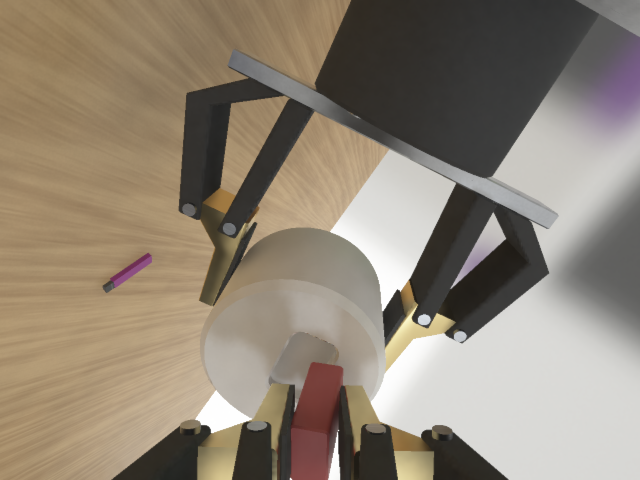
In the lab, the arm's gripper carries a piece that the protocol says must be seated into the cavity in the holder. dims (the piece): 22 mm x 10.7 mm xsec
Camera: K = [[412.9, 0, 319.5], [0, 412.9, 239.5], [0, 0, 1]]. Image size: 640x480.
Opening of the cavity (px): (301, 369)
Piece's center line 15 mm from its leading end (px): (317, 426)
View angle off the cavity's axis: 42 deg
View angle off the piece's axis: 45 deg
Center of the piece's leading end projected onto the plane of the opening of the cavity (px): (327, 381)

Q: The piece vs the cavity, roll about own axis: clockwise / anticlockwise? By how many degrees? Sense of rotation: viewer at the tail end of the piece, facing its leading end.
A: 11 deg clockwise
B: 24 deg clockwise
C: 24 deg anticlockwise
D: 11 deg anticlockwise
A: C

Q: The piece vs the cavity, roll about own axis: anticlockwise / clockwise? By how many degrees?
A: Anticlockwise, 24 deg

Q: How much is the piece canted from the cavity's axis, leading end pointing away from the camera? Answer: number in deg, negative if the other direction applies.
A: -1

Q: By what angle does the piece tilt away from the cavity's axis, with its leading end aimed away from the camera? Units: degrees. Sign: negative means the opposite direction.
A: -1

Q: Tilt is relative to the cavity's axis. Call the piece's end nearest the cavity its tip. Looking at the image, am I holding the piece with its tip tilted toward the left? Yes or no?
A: No

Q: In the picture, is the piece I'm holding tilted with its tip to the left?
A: No

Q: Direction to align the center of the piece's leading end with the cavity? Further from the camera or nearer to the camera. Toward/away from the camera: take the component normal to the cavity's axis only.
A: Nearer

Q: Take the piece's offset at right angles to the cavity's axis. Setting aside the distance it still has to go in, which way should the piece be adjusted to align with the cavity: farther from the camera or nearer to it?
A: Nearer

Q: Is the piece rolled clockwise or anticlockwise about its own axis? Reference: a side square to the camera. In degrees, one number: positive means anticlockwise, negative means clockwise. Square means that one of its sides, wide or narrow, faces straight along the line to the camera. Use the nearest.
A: 9
